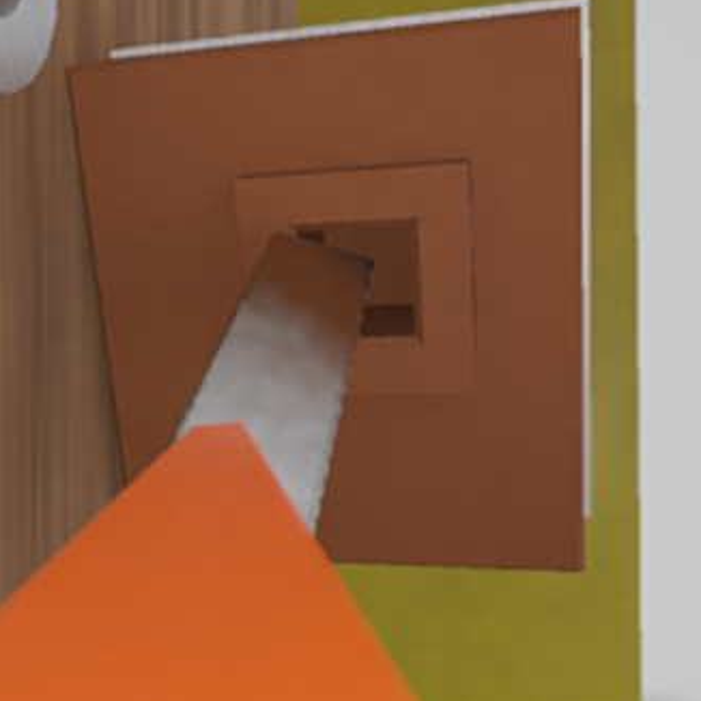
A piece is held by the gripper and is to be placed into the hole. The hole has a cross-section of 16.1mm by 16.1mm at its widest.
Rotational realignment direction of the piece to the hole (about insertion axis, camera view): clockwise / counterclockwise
counterclockwise
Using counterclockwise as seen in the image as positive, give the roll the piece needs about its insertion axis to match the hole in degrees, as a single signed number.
21
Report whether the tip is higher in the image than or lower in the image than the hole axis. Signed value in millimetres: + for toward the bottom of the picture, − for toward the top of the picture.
1
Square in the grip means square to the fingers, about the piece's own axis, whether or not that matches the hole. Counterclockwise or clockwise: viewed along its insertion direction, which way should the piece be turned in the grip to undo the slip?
It should be turned counterclockwise in the grip.
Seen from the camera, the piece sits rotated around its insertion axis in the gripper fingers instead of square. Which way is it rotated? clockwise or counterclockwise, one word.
clockwise
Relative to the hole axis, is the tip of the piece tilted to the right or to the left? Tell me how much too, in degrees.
5° left
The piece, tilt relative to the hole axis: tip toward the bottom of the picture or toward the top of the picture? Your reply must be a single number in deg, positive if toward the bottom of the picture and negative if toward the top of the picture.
-6
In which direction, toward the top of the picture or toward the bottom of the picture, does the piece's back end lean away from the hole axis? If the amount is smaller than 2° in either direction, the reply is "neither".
down
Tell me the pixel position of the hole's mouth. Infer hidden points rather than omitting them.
[354, 286]
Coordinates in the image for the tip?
[309, 292]
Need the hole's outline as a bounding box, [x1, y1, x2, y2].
[294, 227, 414, 341]
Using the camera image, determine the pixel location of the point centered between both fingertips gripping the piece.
[233, 566]
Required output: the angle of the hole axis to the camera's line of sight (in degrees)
17
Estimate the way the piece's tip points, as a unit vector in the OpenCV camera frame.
[0.22, -0.43, 0.87]
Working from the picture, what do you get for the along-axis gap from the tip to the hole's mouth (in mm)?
3
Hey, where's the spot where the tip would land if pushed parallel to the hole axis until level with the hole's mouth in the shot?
[313, 288]
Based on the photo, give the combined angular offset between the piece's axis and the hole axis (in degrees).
8
